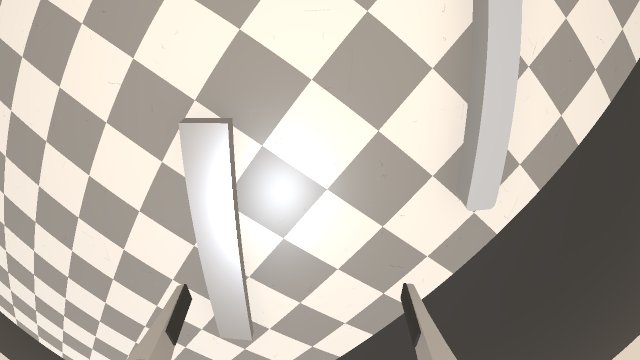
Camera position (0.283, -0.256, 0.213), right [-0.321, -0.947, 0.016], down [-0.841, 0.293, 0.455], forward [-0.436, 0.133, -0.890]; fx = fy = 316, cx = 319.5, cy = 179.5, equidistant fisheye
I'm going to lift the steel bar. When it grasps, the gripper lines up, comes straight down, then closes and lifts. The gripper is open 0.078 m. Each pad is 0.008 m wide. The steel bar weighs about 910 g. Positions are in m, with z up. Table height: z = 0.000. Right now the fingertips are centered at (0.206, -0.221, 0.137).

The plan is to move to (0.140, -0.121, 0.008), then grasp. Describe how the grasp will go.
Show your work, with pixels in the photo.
Open fingertips: (183, 255) and (266, 257)
Their height above the table: 0.008 m
Way in: clear.
The fingers overlap it by 0.005 m from their tips.
Width at the pads: 0.036 m
Once gripped, the pads press on it head-on.
Weight: about 910 g
Center of mass: (221, 255), 0.002 m horizontally from the middle of where it's gripped
The pads can hold that.
Answer: It's held firmly, and lifts cleanly.

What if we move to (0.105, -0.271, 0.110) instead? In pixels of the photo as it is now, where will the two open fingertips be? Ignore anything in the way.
(373, 348) and (489, 331)

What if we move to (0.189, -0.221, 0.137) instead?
(212, 319) and (408, 316)

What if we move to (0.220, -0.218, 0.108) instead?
(188, 219) and (374, 217)

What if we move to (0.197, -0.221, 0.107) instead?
(218, 258) and (390, 255)

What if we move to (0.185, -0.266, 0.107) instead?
(321, 253) and (483, 242)

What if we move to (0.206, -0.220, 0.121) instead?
(199, 264) and (391, 262)

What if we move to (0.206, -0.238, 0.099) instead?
(246, 223) and (419, 218)

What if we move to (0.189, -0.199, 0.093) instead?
(198, 259) and (347, 260)
